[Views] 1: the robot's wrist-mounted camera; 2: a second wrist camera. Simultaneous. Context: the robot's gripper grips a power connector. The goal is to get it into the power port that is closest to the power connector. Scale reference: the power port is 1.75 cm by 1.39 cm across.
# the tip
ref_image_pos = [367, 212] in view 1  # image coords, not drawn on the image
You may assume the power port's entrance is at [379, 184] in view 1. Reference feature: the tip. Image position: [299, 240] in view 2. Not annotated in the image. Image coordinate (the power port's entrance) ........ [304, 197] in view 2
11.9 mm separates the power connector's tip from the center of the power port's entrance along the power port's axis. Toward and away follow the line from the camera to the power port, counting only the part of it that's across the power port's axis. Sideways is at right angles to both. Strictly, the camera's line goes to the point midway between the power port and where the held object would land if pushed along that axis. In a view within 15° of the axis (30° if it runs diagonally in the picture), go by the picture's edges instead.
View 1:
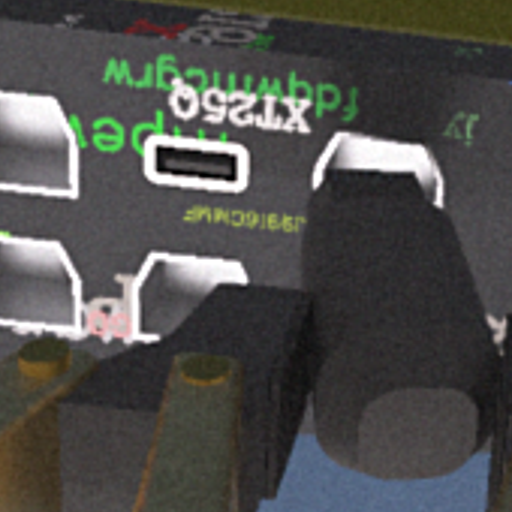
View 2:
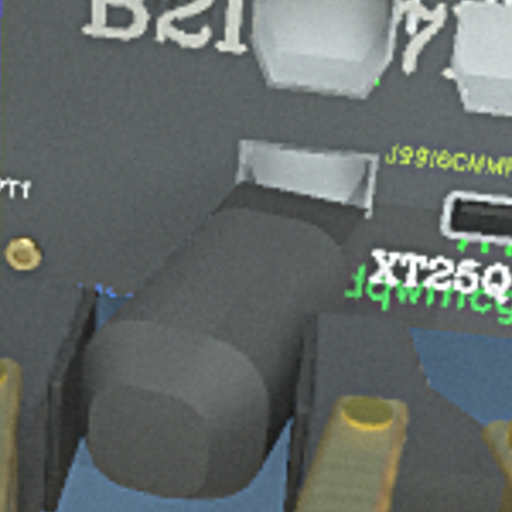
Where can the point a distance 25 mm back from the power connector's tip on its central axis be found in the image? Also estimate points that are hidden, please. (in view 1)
[388, 304]
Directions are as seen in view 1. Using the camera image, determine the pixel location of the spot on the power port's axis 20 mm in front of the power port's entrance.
[358, 243]
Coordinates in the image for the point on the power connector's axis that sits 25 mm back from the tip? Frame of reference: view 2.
[236, 323]
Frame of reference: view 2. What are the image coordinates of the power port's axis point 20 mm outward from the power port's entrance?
[297, 263]
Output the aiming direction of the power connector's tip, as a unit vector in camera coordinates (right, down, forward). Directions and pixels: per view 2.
[0.23, -0.31, 0.92]
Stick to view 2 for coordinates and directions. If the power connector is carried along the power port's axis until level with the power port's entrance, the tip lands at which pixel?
[303, 203]
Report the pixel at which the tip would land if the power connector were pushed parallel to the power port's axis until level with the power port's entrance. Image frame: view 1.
[379, 179]
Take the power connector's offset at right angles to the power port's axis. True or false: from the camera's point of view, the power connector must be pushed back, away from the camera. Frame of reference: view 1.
True
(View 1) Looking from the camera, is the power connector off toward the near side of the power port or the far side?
Near side
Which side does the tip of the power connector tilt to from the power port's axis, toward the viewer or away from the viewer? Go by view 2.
away
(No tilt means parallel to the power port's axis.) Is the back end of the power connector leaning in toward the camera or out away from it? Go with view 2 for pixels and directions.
toward
